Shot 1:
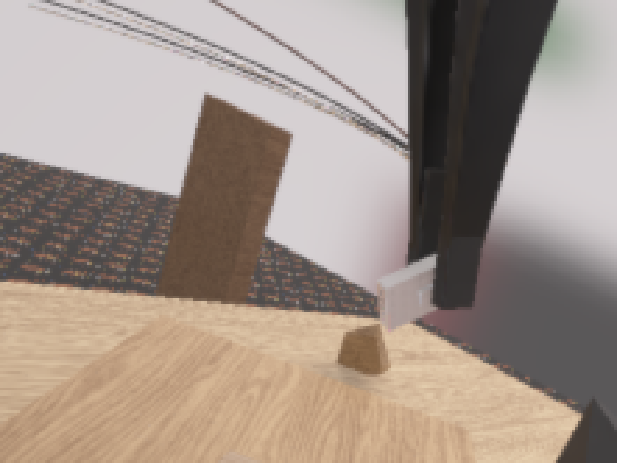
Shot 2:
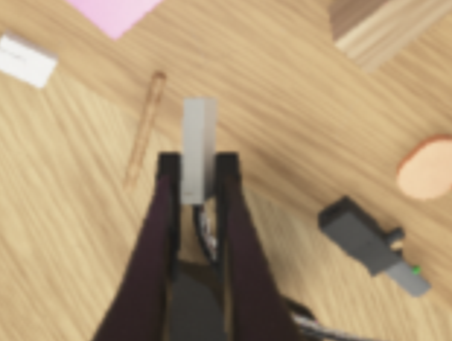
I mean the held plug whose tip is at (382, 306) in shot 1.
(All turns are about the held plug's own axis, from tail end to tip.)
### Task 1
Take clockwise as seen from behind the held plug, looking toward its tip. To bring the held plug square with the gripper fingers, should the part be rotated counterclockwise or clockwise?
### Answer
Clockwise
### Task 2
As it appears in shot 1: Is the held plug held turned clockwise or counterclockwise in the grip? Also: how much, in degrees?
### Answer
Clockwise, 13 deg
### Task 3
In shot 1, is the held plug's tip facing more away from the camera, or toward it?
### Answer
Toward
